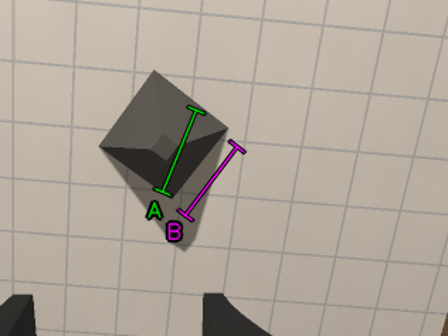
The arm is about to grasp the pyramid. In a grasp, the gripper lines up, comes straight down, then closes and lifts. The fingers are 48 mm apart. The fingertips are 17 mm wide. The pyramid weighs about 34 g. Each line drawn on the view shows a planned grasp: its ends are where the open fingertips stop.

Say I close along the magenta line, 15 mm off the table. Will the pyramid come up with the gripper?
No
